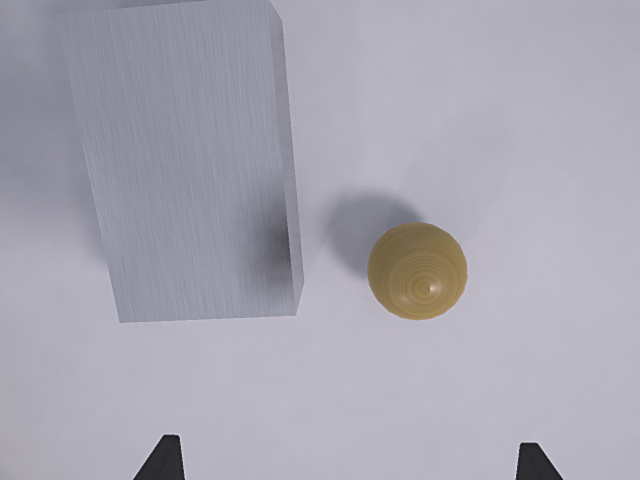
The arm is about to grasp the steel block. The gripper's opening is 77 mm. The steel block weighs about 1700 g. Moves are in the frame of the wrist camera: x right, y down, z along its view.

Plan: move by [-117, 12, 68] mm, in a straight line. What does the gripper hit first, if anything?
Nothing
